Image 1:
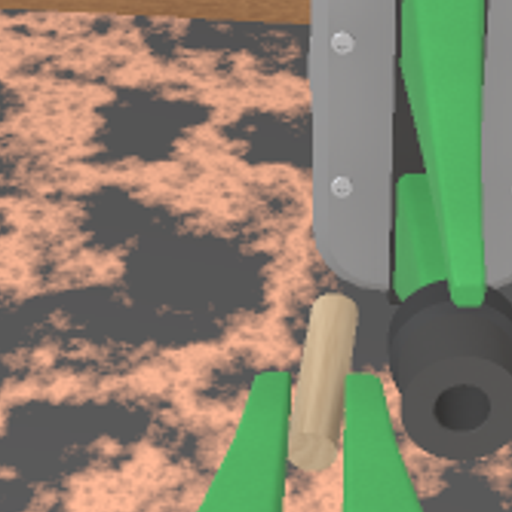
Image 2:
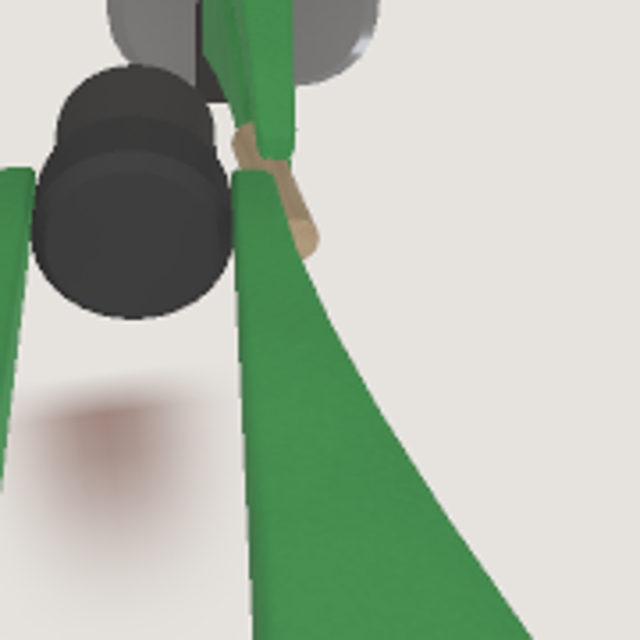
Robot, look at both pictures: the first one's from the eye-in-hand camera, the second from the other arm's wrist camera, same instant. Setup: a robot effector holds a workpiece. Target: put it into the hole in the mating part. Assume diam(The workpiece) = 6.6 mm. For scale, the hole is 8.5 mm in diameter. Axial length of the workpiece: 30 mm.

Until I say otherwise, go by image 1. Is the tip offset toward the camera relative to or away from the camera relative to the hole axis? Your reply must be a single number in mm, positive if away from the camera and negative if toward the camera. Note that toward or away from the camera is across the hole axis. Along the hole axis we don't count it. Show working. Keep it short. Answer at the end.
Image 1: tip at [334, 312], hole at [462, 409]
Image 2: tip at [294, 240], hole at [135, 135]
Let g be the gap along the axis, d the offset away from image 1's camera, and s the offset to the right in image 1
s ≈ -18.2 mm
In image 1 it looks -15.8 mm out along the axis: 0.54 g + 0.84 d + 0.06 s = -15.8
In image 2 it looks 21.2 mm across the axis (right is positive): -1.0 d + 0.03 s = 21.2
Solving: g = 6.6 mm, d = -21.7 mm
=> -21.7
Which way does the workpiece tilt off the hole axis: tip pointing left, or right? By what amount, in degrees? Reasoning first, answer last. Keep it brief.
Tip at [334, 312]
20 mm back along its center line: [319, 402]
If it were straight, that would be at [332, 386]
The difference has a component of 14.0 px left
At about 7.64 px/mm, that's 14.0 / 7.64 = 1.8 mm
Its tail end leans asin(1.8 / 20) = 5° that way, so its tip points right
=> Right, 5°
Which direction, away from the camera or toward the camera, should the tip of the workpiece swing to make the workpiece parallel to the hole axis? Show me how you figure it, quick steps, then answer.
Tip at [334, 312]
20 mm back along its center line: [319, 402]
If it were straight, that would be at [332, 386]
The difference has a component of 16.7 px away from the camera
At about 6.44 px/mm, that's 16.7 / 6.44 = 2.6 mm
Its tail end leans asin(2.6 / 20) = 7° that way, so its tip points toward the camera
=> Away
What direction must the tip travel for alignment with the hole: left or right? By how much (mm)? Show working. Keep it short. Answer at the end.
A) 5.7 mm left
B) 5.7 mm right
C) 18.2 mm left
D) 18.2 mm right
Tip at [334, 312], hole at [462, 409]
Gap along the axis ≈ 6.5 mm
Pushed straight in, it lands at [335, 290]
Its miss has a component of 121.8 px left
Scale that way ≈ 6.69 px/mm
Offset = 121.8 / 6.69 = 18.2 mm
=> D
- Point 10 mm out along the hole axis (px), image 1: [466, 446]
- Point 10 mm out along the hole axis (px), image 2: [137, 95]
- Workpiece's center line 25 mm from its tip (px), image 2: [259, 157]
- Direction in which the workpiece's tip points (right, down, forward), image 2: [0.15, 0.47, -0.87]
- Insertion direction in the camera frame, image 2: [0.01, 0.54, -0.84]
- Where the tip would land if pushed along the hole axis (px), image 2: [297, 269]
